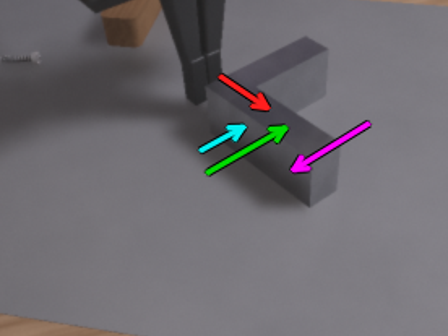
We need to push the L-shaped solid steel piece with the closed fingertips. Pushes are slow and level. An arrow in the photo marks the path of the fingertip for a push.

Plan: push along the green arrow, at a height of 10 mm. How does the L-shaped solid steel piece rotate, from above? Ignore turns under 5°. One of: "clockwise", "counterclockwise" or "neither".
counterclockwise
